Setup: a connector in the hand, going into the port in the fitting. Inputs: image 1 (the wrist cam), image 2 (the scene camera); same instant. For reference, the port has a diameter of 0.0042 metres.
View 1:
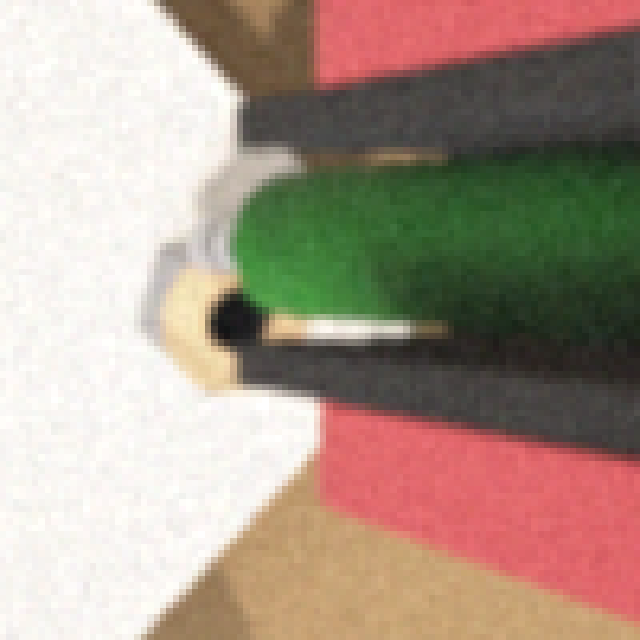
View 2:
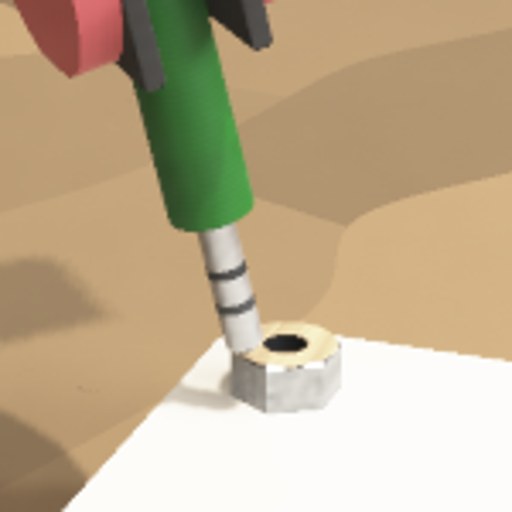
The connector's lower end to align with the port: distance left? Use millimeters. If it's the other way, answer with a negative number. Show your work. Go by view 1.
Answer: Tip at [210, 245], port at [238, 319]
Gap along the axis ≈ 2.0 mm
Pushed straight in, it lands at [199, 237]
Its miss has a component of 35.5 px left
Scale that way ≈ 16.31 px/mm
Offset = 35.5 / 16.31 = 2.2 mm
=> -2.2
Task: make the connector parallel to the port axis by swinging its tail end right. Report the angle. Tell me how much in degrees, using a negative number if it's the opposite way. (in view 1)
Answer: -1
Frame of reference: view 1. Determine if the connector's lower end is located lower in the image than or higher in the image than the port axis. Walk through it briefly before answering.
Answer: Tip at [210, 245], port at [238, 319]
Gap along the axis ≈ 2.0 mm
Pushed straight in, it lands at [199, 237]
Its miss has a component of 87.2 px toward the top of the picture
Scale that way ≈ 16.23 px/mm
Offset = 87.2 / 16.23 = 5.4 mm
=> Higher
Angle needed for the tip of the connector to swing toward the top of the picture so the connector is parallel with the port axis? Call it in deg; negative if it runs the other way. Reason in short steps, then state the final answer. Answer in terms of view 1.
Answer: Tip at [210, 245]
30 mm back along its center line: [438, 243]
If it were straight, that would be at [435, 394]
The difference has a component of 144.7 px toward the top of the picture
At about 21.62 px/mm, that's 144.7 / 21.62 = 6.7 mm
Its tail end leans asin(6.7 / 30) = 13° that way, so its tip points toward the bottom of the picture
=> 13
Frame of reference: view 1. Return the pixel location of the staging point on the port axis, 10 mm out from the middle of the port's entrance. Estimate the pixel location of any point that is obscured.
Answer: [300, 365]
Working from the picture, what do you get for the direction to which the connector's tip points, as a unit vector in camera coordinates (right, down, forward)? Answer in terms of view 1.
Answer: [-0.50, 0.03, 0.86]
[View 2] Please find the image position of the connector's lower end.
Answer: [245, 346]
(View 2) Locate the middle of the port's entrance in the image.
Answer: [286, 344]
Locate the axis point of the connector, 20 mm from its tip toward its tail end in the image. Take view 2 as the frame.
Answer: [196, 149]
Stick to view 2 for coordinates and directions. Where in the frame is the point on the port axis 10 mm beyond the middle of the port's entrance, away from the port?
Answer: [285, 242]
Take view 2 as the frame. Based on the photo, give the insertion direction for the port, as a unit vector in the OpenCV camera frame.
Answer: [0.01, 0.94, 0.34]
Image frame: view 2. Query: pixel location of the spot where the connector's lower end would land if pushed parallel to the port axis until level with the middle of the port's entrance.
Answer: [246, 366]
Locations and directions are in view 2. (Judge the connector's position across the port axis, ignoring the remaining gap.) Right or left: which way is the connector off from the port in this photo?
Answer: It's off to the left.
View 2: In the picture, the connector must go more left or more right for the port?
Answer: More right
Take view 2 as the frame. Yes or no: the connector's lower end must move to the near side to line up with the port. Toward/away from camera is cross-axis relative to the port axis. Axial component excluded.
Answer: No
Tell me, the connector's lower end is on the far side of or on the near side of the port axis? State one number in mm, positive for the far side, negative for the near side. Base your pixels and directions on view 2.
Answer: -4.5
